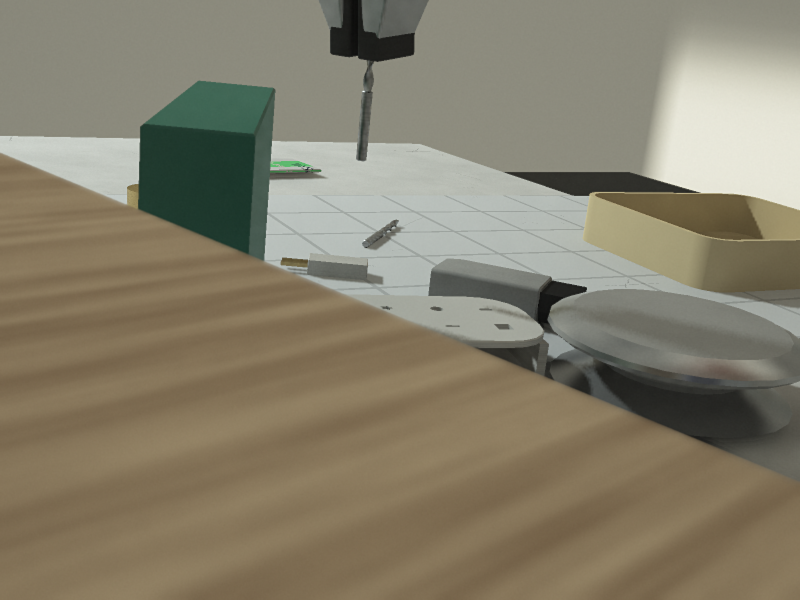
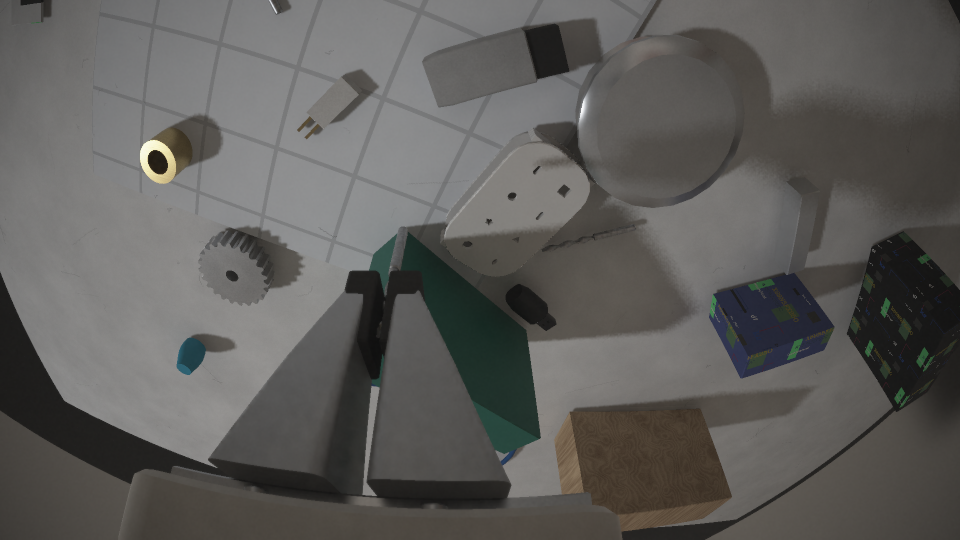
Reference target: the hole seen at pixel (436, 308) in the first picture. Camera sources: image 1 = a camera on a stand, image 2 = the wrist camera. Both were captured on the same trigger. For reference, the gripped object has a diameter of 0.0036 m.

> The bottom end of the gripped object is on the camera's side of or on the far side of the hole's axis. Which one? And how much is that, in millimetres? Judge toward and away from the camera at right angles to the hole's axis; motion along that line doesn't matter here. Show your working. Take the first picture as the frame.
The first picture: leading end at (361, 160), hole at (436, 308)
The second picture: leading end at (403, 230), hole at (512, 196)
Let g be the gap along the axis, d the offset away from the first picture's camera, and s the offset to the right in the first picture
s ≈ -30.0 mm
In the first picture it looks 47.0 mm out along the axis: 0.95 g + 0.3 d + 0.01 s = 47.0
In the second picture it looks 4.3 mm out along the axis: 0.49 g - 0.8 d - 0.36 s = 4.3
Solving: g = 39.6 mm, d = 32.4 mm
=> far side, 32.4 mm
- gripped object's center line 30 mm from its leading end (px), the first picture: (369, 70)
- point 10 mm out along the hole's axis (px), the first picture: (440, 278)
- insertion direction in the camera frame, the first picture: [-0.10, 0.95, 0.29]
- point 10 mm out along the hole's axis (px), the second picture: (514, 207)
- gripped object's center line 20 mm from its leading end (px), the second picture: (396, 263)
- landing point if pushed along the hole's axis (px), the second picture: (414, 181)
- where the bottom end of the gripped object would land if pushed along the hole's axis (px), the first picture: (350, 272)

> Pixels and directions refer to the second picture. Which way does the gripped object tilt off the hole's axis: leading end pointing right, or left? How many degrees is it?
0°

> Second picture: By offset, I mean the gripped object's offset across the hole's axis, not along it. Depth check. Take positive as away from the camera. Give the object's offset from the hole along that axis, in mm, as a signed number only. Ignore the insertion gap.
-7.2
